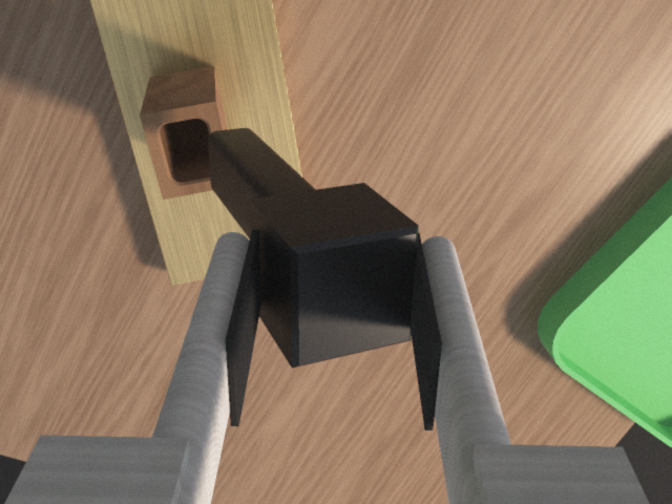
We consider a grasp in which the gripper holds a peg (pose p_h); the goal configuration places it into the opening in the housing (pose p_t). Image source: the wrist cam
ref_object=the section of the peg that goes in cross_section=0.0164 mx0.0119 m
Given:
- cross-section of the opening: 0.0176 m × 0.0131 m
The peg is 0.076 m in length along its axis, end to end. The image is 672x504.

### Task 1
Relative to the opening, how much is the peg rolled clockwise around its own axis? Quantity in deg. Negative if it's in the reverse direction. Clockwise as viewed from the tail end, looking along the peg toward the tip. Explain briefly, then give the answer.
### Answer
Across its tip, its midline runs from (209, 163) to (255, 157)
Matched to the opening, that would run from (209, 167) to (254, 154)
So it's rolled about 9° clockwise
Final answer: 9
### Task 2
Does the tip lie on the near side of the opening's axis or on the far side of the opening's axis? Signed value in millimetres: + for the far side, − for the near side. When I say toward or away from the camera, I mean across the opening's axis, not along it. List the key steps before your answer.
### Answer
Tip at (232, 160), opening at (188, 151)
Gap along the axis ≈ 20.3 mm
Pushed straight in, it lands at (230, 135)
Its miss has a component of 16.8 px to the near side
Scale that way ≈ 3.45 px/mm
Offset = 16.8 / 3.45 = 4.9 mm
Final answer: -4.9
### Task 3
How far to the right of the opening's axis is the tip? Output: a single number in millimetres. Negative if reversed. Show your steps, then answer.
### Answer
Tip at (232, 160), opening at (188, 151)
Gap along the axis ≈ 20.3 mm
Pushed straight in, it lands at (230, 135)
Its miss has a component of 41.7 px right
Scale that way ≈ 3.65 px/mm
Offset = 41.7 / 3.65 = 11.4 mm
Final answer: 11.4
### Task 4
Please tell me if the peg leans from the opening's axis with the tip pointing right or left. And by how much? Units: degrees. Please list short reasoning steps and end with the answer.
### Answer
Tip at (232, 160)
50 mm back along its center line: (302, 238)
If it were straight, that would be at (240, 250)
The difference has a component of 61.7 px right
At about 5.11 px/mm, that's 61.7 / 5.11 = 12.1 mm
Its tail end leans asin(12.1 / 50) = 14° that way, so its tip points left
Final answer: 14 degrees left
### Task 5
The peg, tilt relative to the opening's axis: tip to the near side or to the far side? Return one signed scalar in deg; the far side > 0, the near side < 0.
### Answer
2
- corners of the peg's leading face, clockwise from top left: (207, 131), (253, 126), (256, 187), (211, 194)
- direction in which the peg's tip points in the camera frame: [-0.39, -0.41, 0.82]
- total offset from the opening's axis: 12.4 mm
